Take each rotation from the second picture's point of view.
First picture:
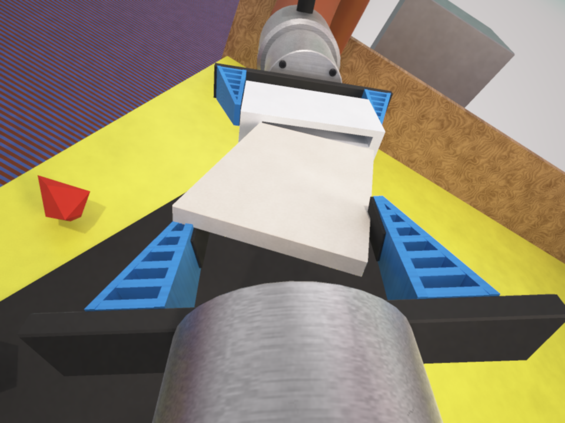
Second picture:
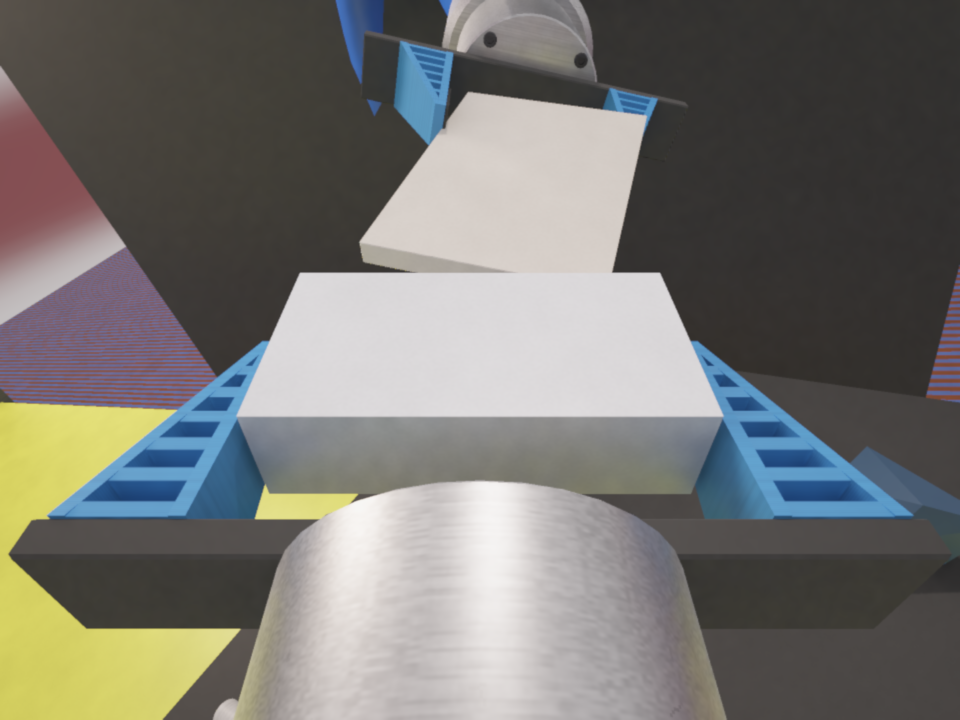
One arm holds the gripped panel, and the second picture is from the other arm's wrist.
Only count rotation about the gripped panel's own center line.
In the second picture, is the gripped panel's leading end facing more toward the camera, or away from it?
Toward

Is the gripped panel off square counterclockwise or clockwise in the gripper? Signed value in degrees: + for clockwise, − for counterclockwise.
-12

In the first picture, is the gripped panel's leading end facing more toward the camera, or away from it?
Away
